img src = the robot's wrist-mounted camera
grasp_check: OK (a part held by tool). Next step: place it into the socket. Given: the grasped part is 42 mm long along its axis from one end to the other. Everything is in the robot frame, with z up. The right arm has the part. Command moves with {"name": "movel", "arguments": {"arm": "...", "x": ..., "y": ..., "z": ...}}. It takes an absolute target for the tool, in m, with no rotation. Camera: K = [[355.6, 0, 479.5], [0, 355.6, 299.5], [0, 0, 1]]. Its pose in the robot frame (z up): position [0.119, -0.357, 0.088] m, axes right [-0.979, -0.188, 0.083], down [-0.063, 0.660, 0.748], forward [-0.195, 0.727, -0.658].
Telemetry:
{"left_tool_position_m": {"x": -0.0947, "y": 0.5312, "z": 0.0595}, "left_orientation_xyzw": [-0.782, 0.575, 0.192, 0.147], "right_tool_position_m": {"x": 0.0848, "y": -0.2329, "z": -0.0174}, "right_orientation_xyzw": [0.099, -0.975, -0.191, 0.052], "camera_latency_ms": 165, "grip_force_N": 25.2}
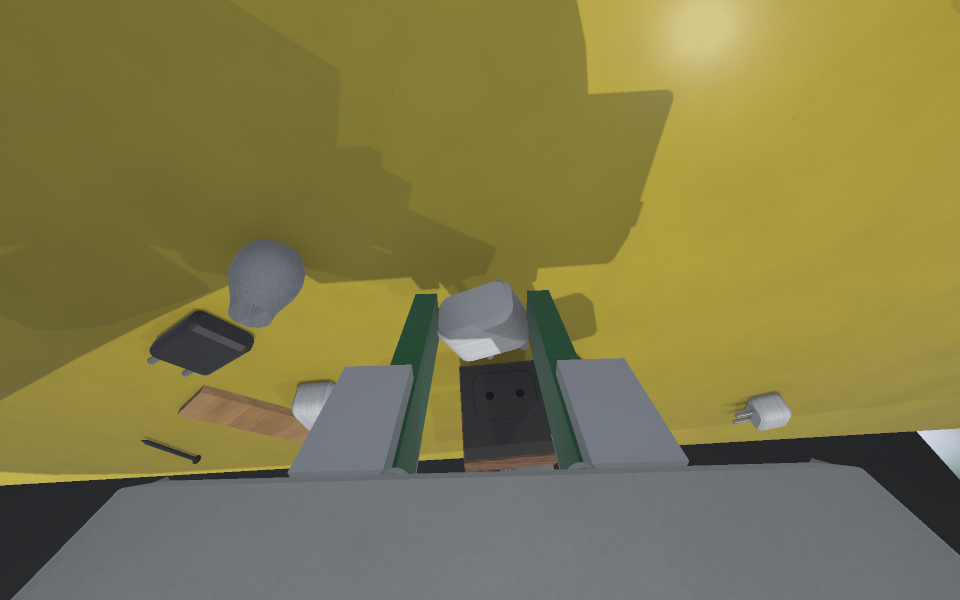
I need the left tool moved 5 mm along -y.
{"name": "movel", "arguments": {"arm": "left", "x": -0.0947, "y": 0.5262, "z": 0.0595}}

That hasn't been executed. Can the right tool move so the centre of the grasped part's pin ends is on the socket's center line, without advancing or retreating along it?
{"name": "movel", "arguments": {"arm": "right", "x": 0.0848, "y": -0.2329, "z": -0.0174}}
